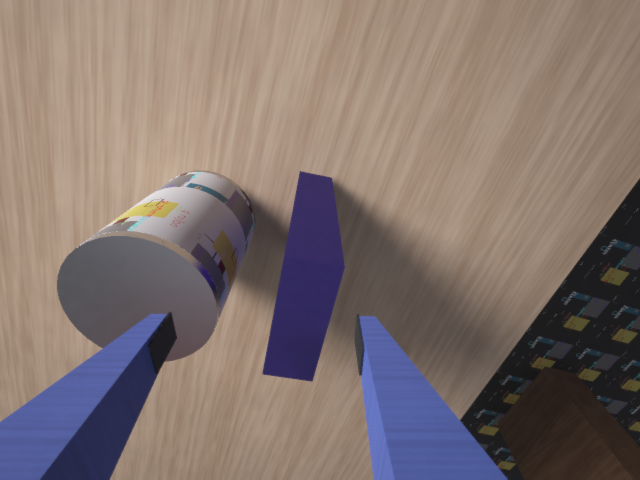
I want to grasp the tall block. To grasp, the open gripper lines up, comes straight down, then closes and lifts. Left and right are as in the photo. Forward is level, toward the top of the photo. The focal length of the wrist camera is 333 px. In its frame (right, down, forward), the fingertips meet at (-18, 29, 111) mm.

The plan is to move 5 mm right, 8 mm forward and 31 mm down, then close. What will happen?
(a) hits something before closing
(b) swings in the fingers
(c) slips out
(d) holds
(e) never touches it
d
